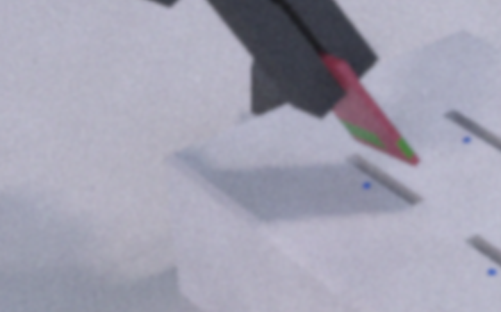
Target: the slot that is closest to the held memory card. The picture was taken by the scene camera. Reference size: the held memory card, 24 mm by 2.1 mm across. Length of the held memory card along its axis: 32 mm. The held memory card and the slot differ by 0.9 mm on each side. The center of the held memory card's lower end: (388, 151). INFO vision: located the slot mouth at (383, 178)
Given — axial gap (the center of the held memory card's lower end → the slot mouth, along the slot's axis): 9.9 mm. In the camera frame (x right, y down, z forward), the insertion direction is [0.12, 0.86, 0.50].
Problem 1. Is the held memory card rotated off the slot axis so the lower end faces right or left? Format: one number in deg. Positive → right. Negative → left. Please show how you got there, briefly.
Lower end at (388, 151)
10 mm back along its center line: (364, 121)
If it were straight, that would be at (385, 112)
The difference has a component of 21.7 px left
At about 4.57 px/mm, that's 21.7 / 4.57 = 4.7 mm
Its upper end leans asin(4.7 / 10) = 28° that way, so its lower end points right
So: 28
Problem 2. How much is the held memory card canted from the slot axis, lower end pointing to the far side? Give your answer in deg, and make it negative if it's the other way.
6
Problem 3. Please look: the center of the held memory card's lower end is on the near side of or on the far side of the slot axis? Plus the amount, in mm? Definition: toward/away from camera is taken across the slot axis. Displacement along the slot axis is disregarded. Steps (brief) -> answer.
Lower end at (388, 151), slot at (383, 178)
Gap along the axis ≈ 9.9 mm
Pushed straight in, it lands at (390, 188)
Its miss has a component of 9.7 px to the near side
Scale that way ≈ 2.45 px/mm
Offset = 9.7 / 2.45 = 4.0 mm
So: near side, 4.0 mm
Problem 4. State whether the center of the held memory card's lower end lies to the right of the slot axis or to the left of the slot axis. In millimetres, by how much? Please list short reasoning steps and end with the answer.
Lower end at (388, 151), slot at (383, 178)
Gap along the axis ≈ 9.9 mm
Pushed straight in, it lands at (390, 188)
Its miss has a component of 6.1 px right
Scale that way ≈ 4.46 px/mm
Offset = 6.1 / 4.46 = 1.4 mm
So: right, 1.4 mm
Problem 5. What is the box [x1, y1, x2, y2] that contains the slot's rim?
[343, 152, 425, 205]
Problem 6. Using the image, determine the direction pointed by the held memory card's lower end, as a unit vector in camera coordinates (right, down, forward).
[0.58, 0.68, 0.45]
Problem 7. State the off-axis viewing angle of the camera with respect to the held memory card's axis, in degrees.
57°
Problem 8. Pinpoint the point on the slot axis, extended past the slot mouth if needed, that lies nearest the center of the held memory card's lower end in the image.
(381, 141)
